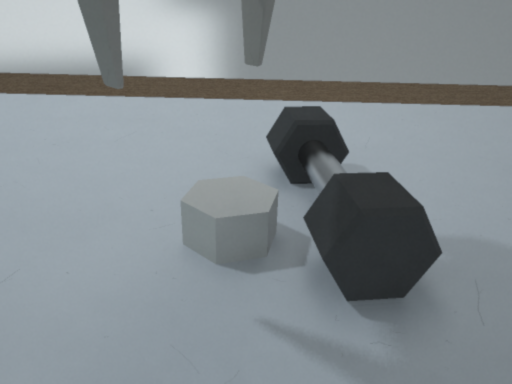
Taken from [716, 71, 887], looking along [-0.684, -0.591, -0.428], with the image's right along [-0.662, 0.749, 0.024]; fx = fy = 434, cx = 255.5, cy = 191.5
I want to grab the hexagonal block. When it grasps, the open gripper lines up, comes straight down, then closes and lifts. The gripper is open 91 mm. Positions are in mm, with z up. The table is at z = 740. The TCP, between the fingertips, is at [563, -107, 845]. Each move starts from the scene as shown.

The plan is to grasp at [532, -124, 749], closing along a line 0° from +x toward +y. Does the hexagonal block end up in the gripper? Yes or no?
No

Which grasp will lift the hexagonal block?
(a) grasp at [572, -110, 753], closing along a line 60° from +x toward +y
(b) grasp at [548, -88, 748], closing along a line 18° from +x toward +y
(b)

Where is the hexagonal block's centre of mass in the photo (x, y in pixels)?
[231, 216]

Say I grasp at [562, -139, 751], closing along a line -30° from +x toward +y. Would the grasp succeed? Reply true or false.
false

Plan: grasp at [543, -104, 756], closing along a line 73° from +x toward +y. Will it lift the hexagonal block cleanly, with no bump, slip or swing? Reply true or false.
true

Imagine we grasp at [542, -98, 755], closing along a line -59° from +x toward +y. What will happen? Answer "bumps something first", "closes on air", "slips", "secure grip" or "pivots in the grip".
secure grip
